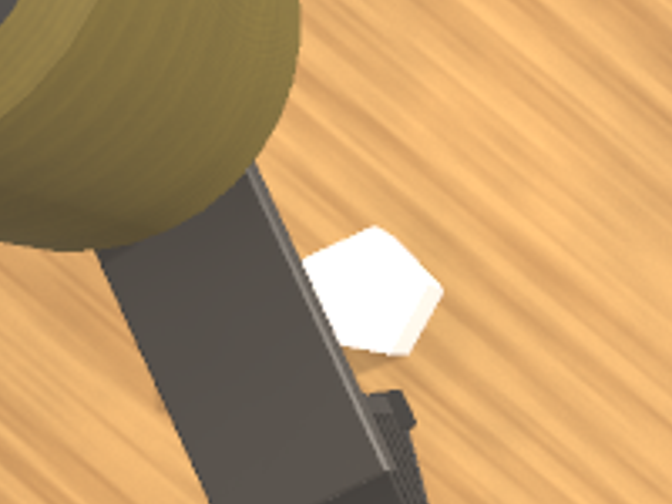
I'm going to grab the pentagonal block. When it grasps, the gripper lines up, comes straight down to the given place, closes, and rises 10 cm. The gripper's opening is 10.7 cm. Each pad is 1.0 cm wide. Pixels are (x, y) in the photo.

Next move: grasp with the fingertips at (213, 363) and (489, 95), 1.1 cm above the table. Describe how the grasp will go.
It slips out as the fingers close.
